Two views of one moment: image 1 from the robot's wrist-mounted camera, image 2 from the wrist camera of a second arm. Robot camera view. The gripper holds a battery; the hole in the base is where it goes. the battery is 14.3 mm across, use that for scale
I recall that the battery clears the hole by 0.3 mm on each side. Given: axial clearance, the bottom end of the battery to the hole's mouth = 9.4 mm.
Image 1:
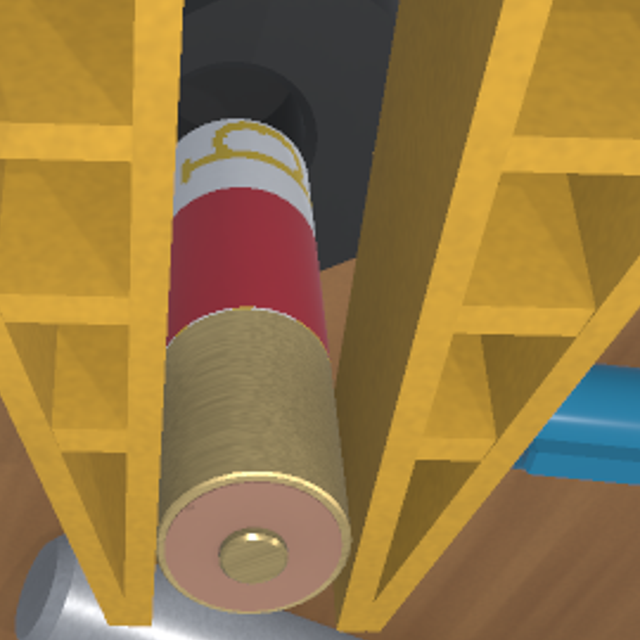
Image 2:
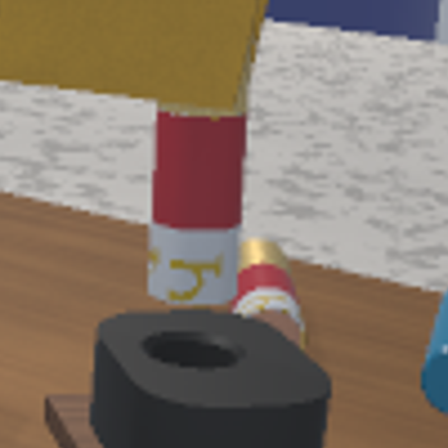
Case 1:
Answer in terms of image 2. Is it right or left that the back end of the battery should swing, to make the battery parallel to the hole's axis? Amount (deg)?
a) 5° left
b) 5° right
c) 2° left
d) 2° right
d
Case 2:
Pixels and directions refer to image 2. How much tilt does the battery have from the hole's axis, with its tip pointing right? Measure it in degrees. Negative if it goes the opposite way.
2
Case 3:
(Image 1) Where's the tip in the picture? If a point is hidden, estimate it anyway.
(233, 186)
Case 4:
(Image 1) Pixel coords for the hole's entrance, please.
(230, 143)
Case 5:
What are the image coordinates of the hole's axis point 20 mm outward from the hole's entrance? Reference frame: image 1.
(235, 261)
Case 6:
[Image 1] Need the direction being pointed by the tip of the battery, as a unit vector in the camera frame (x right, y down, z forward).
[0.01, -0.73, 0.69]
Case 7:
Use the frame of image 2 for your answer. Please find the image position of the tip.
(192, 293)
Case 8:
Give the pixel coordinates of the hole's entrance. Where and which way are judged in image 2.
(193, 349)
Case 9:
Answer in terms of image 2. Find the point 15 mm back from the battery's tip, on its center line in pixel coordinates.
(197, 203)
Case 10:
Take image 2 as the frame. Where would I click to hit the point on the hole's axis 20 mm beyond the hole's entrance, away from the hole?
(204, 231)
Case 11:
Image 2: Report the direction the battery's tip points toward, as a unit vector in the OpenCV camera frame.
[-0.04, 0.98, 0.21]
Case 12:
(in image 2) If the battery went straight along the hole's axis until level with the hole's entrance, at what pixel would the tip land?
(186, 348)
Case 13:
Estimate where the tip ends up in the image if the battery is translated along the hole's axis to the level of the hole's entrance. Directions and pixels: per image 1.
(230, 133)
